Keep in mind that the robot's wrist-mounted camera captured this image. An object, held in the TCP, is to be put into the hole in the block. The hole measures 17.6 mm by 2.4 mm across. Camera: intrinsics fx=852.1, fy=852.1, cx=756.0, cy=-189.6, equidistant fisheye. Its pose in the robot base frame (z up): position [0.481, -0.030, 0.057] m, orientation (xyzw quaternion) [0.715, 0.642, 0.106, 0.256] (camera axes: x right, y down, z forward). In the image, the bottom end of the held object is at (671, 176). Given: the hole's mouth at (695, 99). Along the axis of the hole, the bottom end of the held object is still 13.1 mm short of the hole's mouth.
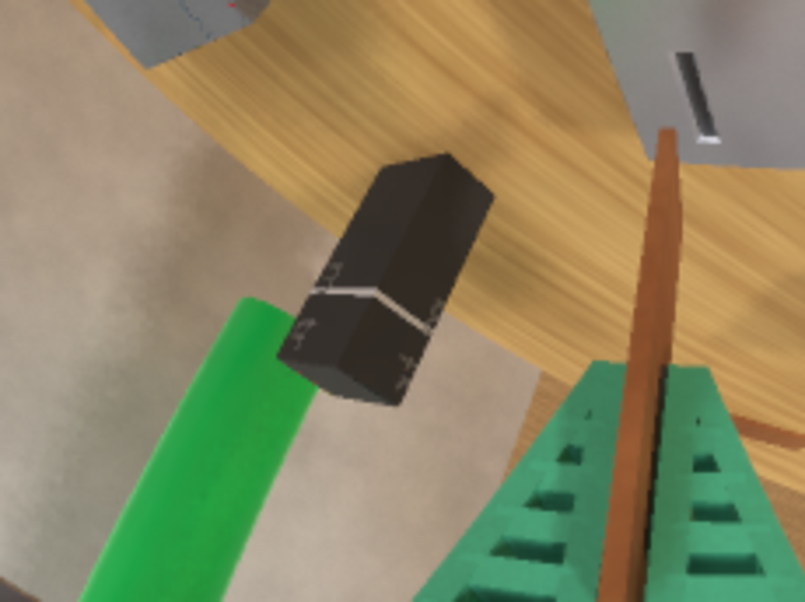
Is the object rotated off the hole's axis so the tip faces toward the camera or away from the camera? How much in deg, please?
away, 13.4°
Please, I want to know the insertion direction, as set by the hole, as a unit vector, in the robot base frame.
[0.00, 0.00, -1.00]
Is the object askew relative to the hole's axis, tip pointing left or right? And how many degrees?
left, 7.2°
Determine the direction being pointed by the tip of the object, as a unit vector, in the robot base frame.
[0.17, -0.20, -0.96]
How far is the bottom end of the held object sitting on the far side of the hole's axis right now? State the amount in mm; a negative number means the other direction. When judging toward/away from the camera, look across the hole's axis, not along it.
+0.1
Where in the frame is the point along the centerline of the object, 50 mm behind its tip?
(632, 550)
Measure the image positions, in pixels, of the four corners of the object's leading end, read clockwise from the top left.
(659, 126), (676, 126), (683, 222), (668, 222)
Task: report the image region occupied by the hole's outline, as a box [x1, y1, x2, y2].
[672, 55, 715, 140]
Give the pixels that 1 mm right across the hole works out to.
7.4
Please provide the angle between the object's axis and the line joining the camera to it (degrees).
44.3°
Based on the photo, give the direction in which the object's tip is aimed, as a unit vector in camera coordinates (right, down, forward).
[0.00, -0.33, 0.94]
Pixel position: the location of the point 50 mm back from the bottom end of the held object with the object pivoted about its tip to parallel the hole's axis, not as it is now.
(551, 558)
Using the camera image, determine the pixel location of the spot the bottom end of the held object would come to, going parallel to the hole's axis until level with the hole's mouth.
(695, 100)
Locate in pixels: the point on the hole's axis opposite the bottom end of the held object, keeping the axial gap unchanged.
(671, 176)
